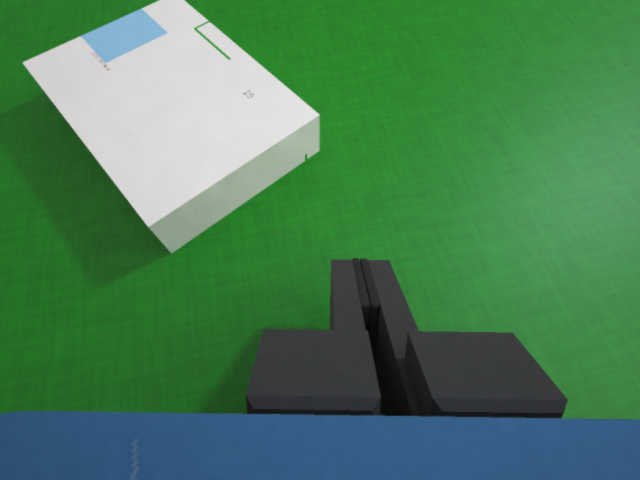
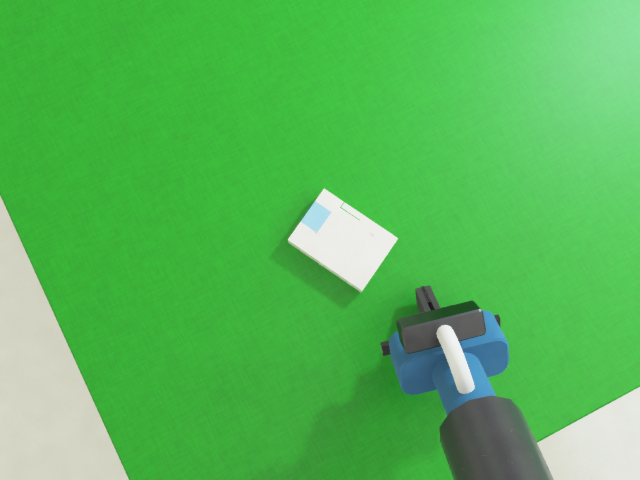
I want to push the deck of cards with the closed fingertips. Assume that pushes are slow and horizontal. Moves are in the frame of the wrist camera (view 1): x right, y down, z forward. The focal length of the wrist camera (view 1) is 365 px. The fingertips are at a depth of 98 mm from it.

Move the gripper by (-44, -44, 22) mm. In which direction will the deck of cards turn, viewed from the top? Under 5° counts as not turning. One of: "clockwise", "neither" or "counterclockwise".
neither

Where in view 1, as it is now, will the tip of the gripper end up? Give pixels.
(217, 150)
